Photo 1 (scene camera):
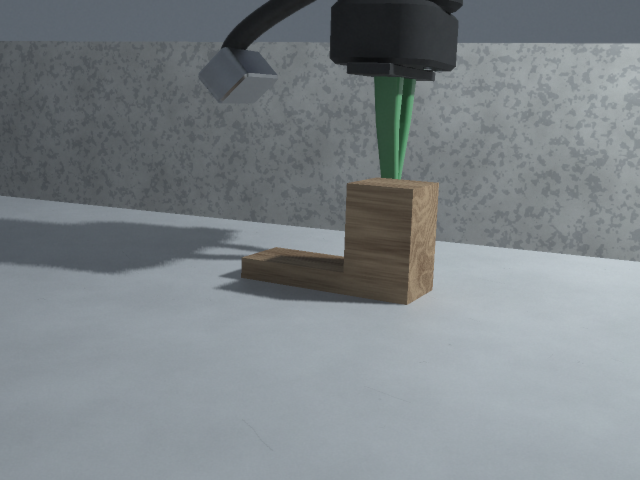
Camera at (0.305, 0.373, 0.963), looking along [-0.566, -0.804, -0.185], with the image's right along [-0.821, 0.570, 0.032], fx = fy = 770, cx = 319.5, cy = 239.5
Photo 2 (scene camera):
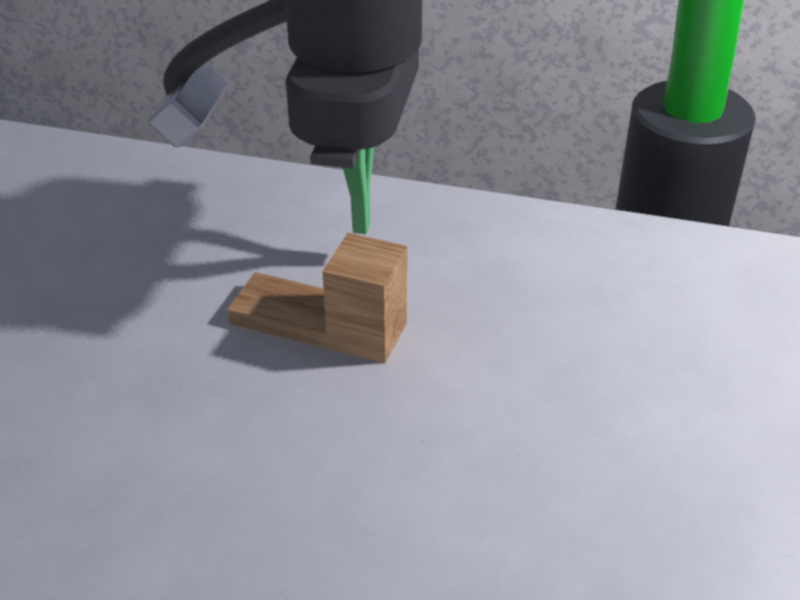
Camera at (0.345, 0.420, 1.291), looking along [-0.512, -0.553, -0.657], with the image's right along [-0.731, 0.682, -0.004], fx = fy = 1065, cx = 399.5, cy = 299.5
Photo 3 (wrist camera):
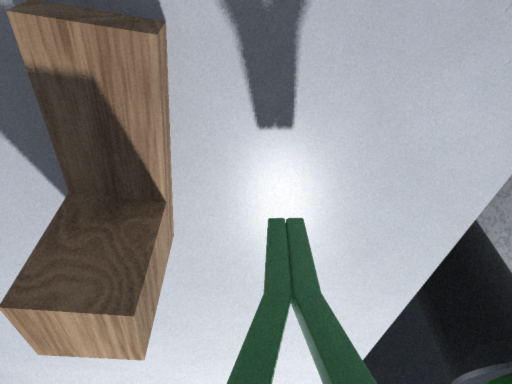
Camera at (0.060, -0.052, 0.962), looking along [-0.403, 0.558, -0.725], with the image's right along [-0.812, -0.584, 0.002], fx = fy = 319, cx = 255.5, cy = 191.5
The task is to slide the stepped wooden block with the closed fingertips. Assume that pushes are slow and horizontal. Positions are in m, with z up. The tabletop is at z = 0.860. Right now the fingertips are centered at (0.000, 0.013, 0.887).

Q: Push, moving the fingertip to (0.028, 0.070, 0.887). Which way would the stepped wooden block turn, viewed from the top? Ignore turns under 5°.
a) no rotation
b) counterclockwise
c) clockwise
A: c

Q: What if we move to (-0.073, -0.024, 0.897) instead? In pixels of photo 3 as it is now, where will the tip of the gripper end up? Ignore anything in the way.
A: (506, 270)
